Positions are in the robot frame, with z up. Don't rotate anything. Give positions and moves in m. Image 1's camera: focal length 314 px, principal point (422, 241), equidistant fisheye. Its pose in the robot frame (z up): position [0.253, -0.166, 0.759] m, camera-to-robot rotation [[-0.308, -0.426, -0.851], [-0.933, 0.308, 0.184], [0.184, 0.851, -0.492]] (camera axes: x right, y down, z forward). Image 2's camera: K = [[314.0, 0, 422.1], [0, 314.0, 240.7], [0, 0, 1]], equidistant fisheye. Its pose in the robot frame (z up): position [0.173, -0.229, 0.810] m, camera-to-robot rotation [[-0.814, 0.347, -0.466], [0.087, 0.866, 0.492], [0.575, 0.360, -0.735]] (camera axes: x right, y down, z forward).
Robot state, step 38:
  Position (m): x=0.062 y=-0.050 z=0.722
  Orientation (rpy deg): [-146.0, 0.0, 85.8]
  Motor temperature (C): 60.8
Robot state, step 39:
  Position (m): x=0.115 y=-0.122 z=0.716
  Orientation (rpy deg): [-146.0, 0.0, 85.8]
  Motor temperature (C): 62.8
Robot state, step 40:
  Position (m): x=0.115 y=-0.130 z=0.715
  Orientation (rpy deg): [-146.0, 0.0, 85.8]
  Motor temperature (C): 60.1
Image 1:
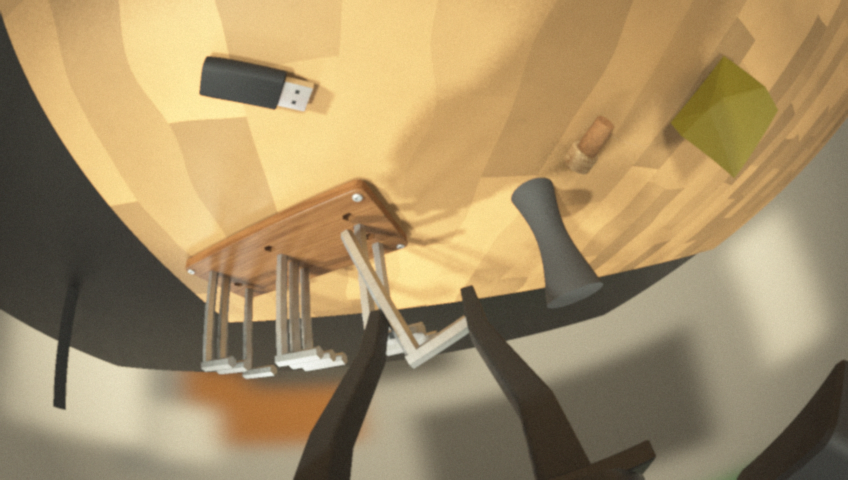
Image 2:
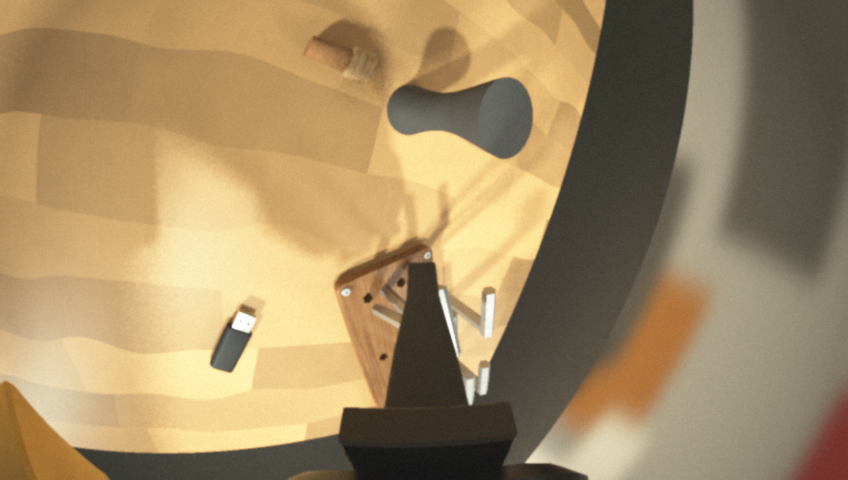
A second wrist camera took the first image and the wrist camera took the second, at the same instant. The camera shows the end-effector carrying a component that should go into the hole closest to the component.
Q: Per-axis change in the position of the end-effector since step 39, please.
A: x=0.000 y=-0.008 z=-0.001
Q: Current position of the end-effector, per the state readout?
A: x=0.115 y=-0.130 z=0.715
